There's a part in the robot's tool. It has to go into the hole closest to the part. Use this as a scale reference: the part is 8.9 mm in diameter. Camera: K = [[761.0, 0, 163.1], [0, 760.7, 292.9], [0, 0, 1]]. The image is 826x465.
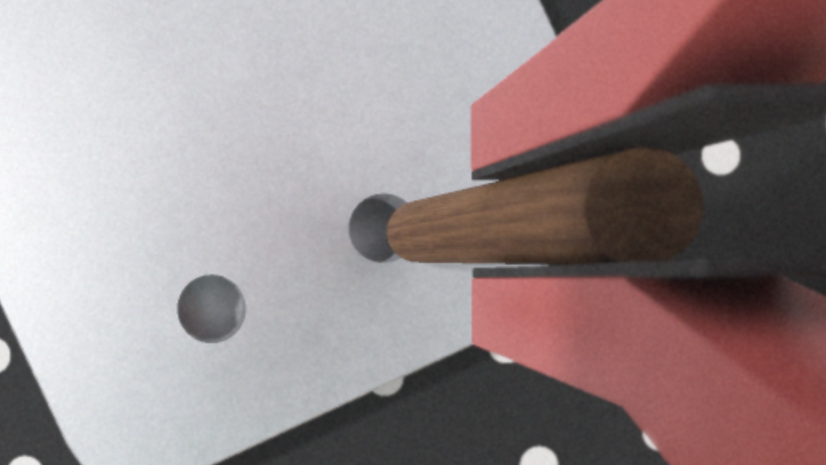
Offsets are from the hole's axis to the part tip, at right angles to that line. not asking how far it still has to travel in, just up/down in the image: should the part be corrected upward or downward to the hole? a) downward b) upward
b

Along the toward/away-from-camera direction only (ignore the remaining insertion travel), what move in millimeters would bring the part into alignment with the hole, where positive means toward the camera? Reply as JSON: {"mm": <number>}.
{"mm": 2.6}

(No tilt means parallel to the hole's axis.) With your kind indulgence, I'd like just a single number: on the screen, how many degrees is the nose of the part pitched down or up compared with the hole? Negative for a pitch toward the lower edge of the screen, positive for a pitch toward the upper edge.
+2°
